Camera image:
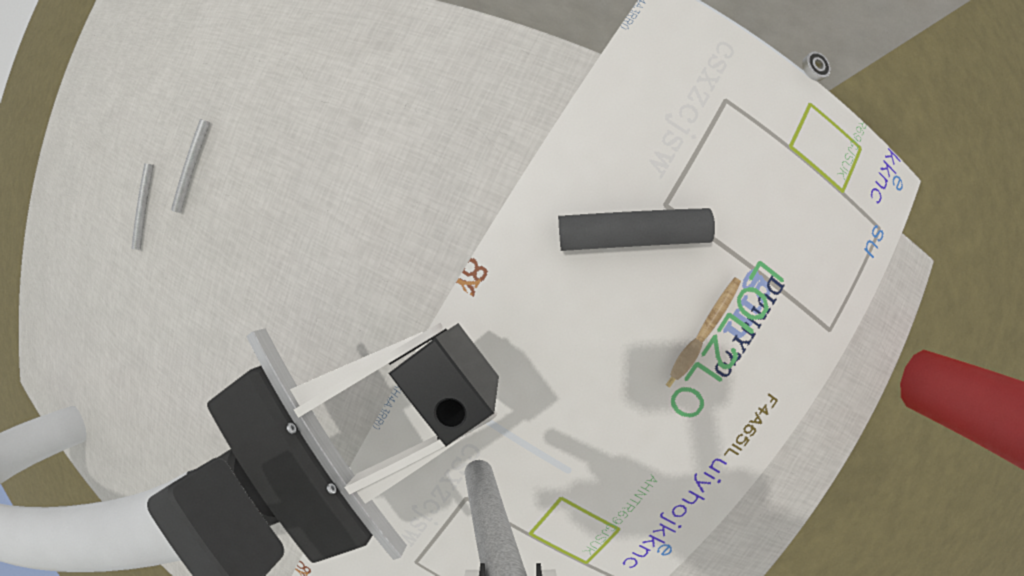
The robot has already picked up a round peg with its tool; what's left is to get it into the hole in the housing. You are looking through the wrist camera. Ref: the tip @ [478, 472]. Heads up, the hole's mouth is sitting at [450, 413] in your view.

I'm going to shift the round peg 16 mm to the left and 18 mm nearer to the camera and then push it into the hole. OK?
No. Swing the round peg's tail end 9° to the left, pivoting on its tip. Then make that move, and slide it straight in.
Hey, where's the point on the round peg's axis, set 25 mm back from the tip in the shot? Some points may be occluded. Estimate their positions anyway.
[486, 504]
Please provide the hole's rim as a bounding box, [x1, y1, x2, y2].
[435, 399, 464, 427]
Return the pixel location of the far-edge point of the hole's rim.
[446, 426]
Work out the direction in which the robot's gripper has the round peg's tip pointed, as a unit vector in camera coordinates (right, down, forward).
[-0.17, -0.01, 0.99]
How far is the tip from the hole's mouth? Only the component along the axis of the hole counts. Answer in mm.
3 mm
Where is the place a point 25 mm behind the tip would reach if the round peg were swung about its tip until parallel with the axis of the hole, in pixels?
[473, 503]
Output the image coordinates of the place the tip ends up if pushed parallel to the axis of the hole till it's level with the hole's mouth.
[479, 469]
